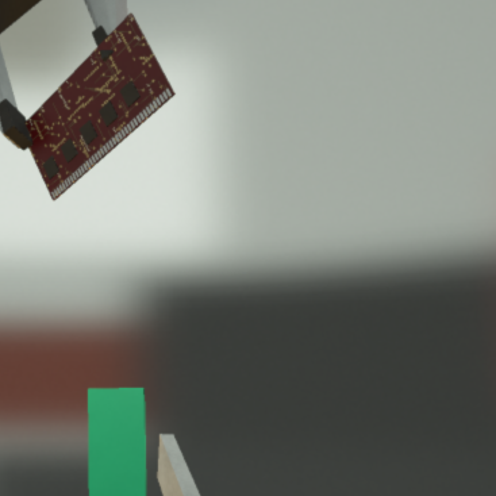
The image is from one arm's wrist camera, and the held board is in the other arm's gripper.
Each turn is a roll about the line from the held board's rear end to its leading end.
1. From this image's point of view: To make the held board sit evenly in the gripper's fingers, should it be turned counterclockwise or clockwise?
clockwise
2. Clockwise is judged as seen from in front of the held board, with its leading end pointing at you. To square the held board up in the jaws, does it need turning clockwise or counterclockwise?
clockwise
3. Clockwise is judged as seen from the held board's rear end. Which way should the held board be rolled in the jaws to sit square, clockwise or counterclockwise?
counterclockwise
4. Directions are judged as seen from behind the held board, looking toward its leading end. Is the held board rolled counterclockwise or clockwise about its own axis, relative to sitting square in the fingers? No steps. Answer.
clockwise
